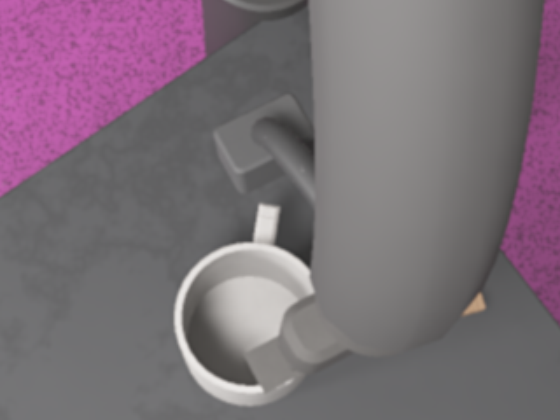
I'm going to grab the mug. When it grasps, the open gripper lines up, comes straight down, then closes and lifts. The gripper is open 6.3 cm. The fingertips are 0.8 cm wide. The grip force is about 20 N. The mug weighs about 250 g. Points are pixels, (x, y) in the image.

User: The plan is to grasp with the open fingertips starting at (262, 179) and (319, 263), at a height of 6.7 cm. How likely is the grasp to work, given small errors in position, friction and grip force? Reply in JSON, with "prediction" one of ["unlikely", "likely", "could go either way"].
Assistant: {"prediction": "unlikely"}
